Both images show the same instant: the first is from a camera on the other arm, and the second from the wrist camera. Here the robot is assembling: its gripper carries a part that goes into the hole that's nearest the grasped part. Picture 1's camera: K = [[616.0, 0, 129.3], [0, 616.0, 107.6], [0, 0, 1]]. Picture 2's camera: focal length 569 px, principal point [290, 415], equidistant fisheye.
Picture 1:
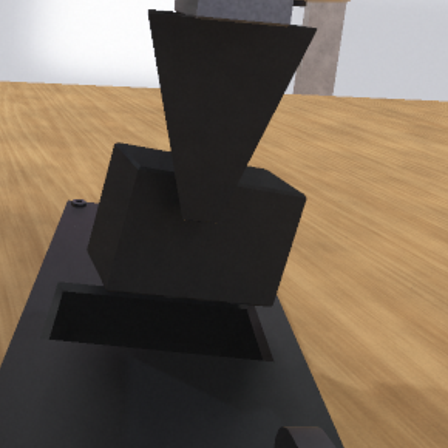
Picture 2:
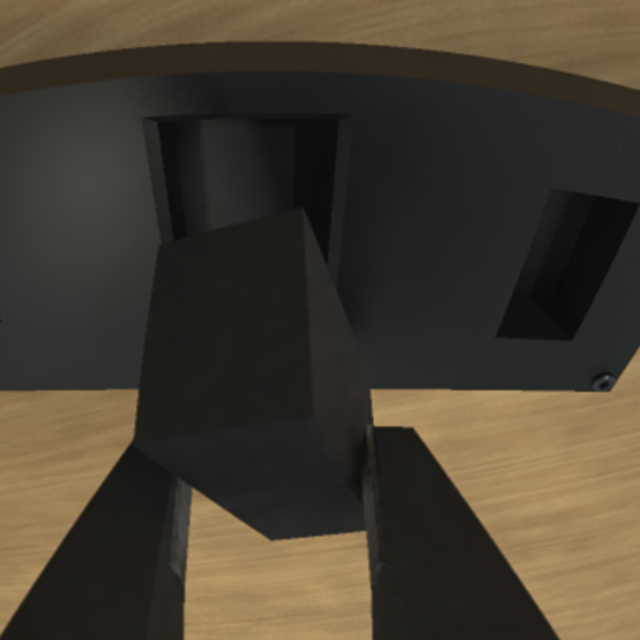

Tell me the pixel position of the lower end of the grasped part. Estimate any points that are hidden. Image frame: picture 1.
[177, 280]
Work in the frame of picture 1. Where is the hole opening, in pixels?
[155, 318]
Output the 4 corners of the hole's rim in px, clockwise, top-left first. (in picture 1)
[63, 285], [247, 303], [265, 356], [48, 335]
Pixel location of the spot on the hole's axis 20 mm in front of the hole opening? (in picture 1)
[162, 252]
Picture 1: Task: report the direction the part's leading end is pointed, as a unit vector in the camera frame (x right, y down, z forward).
[-0.25, 0.96, 0.16]
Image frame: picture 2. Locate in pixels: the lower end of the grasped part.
[281, 316]
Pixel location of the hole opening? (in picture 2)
[251, 260]
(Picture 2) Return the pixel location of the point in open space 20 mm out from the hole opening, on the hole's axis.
[247, 336]
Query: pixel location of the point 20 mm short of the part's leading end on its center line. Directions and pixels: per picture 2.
[282, 412]
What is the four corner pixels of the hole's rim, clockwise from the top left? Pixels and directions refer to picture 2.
[155, 127], [340, 124], [320, 360], [191, 360]
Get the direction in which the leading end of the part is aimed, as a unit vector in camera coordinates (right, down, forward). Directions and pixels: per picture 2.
[-0.02, -0.90, 0.44]
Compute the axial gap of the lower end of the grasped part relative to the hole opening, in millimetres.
9.6
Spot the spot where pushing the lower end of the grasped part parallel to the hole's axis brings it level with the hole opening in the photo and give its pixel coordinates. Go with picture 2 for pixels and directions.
[280, 282]
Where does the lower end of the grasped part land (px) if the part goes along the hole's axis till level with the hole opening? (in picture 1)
[174, 310]
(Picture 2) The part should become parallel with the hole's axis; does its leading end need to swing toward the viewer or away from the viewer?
away
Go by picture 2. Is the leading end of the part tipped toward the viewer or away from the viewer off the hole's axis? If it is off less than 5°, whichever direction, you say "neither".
toward
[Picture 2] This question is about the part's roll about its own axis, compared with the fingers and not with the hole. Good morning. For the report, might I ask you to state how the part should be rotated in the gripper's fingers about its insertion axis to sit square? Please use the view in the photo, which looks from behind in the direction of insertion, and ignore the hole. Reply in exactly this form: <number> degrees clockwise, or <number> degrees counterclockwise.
18 degrees clockwise
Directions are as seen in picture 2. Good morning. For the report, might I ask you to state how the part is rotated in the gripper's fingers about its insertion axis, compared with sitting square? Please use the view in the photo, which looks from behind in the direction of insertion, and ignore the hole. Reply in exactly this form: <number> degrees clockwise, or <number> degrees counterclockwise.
18 degrees counterclockwise
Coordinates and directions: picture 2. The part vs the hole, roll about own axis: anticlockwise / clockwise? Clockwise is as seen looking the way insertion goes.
anticlockwise
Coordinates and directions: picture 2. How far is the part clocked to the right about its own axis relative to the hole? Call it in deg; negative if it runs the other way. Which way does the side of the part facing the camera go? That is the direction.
-19
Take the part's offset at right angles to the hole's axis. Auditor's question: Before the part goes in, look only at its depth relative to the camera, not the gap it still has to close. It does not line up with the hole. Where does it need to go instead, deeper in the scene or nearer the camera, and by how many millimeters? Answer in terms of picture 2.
Nearer the camera, 5.4 mm
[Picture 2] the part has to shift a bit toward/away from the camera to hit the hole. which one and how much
toward, 5.4 mm
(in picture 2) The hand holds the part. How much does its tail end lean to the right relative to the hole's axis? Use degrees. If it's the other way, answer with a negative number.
1
